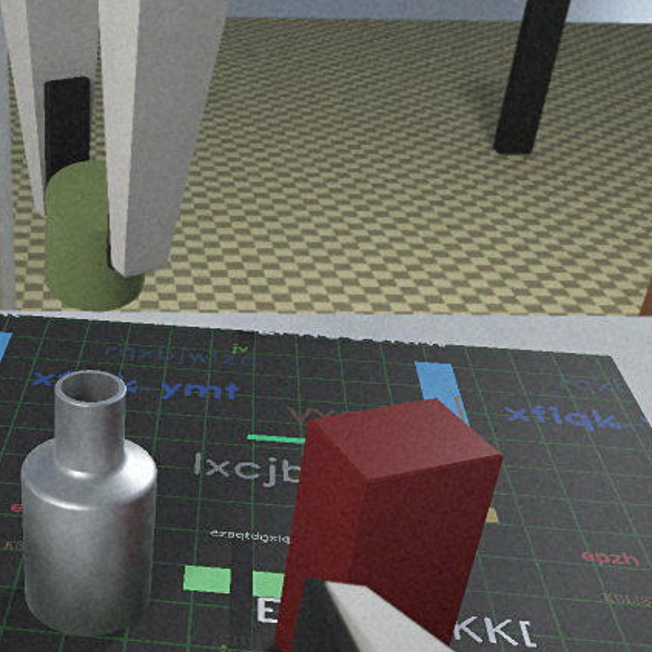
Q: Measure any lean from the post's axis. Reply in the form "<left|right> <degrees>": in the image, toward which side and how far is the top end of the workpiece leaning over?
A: right 2
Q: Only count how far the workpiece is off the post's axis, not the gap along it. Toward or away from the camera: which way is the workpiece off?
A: Toward the camera
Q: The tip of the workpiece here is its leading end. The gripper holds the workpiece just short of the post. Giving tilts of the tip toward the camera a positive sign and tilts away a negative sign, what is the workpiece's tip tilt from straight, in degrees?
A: -19°
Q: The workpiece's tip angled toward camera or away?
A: away
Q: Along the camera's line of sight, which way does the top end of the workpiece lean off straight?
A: Toward the camera
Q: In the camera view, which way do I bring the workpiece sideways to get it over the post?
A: To the left
